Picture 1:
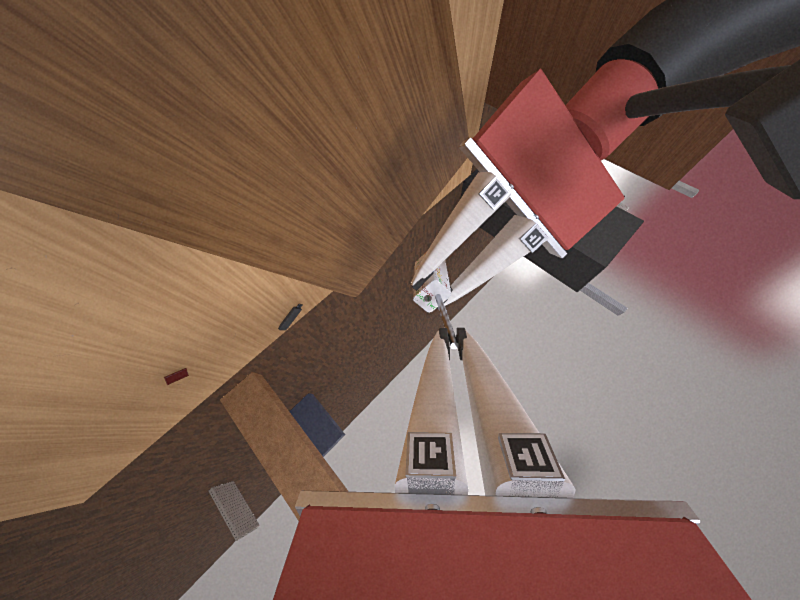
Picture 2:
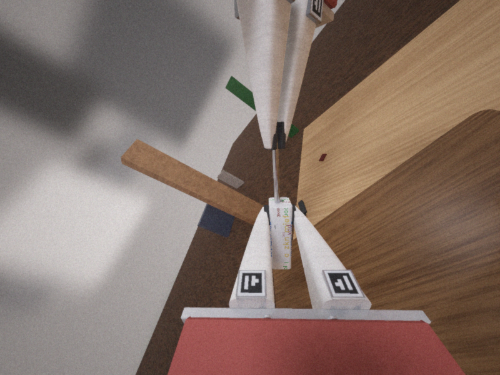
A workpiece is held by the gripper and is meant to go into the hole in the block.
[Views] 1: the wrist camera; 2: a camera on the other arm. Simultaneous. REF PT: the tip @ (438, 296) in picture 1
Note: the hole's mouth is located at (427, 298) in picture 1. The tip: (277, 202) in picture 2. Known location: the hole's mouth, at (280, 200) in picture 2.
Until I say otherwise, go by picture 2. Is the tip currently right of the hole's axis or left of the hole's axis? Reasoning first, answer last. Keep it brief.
Tip at (277, 202), hole at (280, 200)
Gap along the axis ≈ 1.5 mm
Pushed straight in, it lands at (277, 203)
Its miss has a component of 3.6 px left
Scale that way ≈ 0.96 px/mm
Offset = 3.6 / 0.96 = 3.8 mm
Answer: left

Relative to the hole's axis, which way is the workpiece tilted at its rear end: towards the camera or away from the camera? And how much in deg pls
7° towards

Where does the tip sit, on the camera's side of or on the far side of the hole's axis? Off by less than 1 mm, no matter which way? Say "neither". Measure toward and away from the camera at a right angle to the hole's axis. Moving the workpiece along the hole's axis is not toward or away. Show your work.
Picture 2: tip at (277, 202), hole at (280, 200)
Picture 1: tip at (438, 296), hole at (427, 298)
Let g be the gap along the axis, d the offset away from picture 2's camera, and s the offset to the right in picture 2
s ≈ -3.7 mm
In picture 2 it looks -1.7 mm out along the axis: 0.93 g + 0.36 d = -1.7
In picture 1 it looks 9.0 mm across the axis (right is positive): -0.79 d - 0.61 s = 9.0
Solving: g = 1.5 mm, d = -8.5 mm
Answer: camera's side
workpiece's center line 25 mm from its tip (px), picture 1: (443, 311)
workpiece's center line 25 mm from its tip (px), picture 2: (276, 179)
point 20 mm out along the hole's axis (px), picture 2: (280, 182)
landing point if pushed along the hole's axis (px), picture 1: (437, 295)
